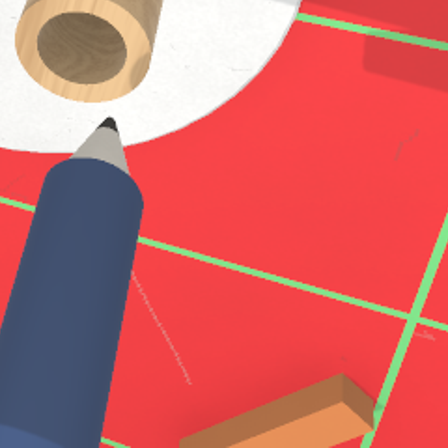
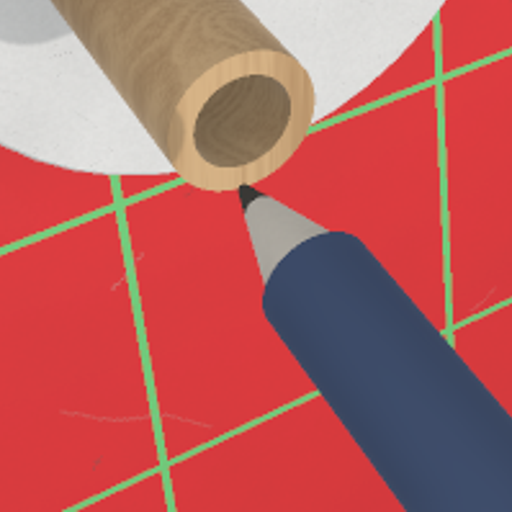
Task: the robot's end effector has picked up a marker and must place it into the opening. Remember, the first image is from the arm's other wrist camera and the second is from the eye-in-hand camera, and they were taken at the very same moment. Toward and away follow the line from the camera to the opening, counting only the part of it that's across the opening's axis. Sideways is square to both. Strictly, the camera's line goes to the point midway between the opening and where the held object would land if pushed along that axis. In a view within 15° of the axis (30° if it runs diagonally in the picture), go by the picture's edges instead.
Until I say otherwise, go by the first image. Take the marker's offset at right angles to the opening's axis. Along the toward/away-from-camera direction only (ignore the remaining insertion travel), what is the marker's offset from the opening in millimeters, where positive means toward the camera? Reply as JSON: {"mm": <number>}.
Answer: {"mm": -1.7}
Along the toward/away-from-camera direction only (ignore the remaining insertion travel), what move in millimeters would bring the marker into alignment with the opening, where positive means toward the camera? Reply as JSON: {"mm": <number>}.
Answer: {"mm": 1.7}
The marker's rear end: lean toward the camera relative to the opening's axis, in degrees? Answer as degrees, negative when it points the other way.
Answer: 0
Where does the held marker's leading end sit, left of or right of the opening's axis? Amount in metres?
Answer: right, 0.0064 m
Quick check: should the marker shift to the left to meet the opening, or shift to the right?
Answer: It should shift to the left.
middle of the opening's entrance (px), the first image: (81, 48)
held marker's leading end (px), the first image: (110, 120)
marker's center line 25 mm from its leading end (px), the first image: (84, 230)
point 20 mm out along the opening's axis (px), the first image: (59, 121)
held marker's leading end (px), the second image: (242, 188)
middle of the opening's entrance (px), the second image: (243, 121)
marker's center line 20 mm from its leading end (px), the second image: (326, 295)
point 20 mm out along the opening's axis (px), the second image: (319, 213)
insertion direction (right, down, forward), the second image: [-0.52, -0.40, 0.76]
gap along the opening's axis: 0.0137 m
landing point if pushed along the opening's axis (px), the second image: (193, 125)
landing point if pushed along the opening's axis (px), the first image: (122, 69)
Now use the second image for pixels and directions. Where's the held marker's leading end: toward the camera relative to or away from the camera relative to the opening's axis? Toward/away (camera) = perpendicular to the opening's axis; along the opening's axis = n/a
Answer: toward
